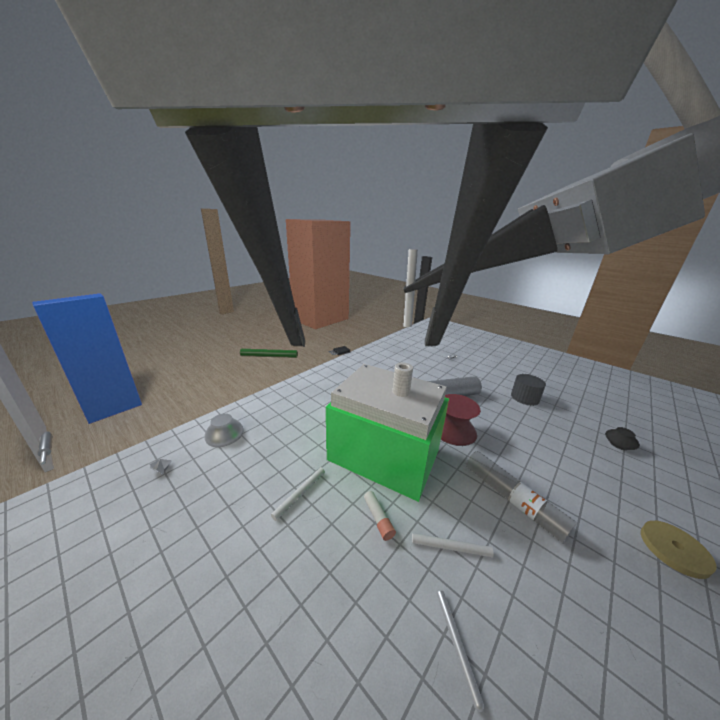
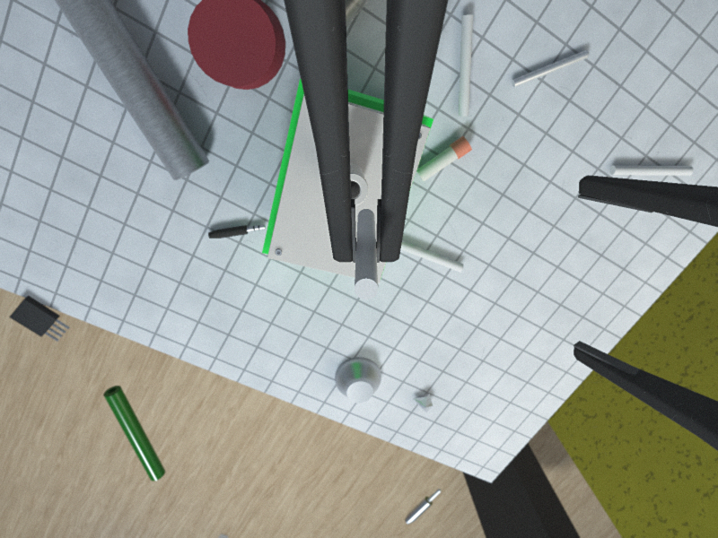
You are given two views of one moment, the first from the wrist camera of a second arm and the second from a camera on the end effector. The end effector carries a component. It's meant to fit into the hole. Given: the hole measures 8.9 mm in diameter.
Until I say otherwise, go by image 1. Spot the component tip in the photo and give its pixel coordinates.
(407, 326)
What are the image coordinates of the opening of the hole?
(404, 366)
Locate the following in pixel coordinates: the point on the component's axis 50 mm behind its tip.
(412, 264)
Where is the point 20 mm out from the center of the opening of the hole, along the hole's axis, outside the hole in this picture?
(406, 346)
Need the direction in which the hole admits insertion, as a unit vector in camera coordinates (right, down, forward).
[-0.04, 0.90, 0.43]
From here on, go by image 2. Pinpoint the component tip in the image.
(366, 216)
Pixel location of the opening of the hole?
(351, 190)
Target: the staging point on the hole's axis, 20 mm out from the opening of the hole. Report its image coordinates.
(354, 201)
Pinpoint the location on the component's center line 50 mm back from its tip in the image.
(366, 271)
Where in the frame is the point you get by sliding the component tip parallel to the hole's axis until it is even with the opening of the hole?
(358, 191)
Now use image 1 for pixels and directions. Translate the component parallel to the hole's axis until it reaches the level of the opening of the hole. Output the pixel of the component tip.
(402, 368)
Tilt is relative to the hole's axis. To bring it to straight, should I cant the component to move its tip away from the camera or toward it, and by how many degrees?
Tip away from the camera, 5°
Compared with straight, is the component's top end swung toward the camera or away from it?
The top end is swung away from the camera.
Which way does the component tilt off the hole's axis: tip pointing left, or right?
right
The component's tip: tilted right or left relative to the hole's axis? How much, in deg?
right, 2°
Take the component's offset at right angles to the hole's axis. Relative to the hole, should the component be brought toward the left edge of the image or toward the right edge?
It should be brought toward the right edge.
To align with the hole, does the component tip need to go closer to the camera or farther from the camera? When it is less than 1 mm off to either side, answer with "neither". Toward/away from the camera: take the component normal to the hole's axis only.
farther
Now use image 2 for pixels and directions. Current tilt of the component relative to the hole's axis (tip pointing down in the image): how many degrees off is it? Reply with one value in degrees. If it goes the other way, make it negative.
-2
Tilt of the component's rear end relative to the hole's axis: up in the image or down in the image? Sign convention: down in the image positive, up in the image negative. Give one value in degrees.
2
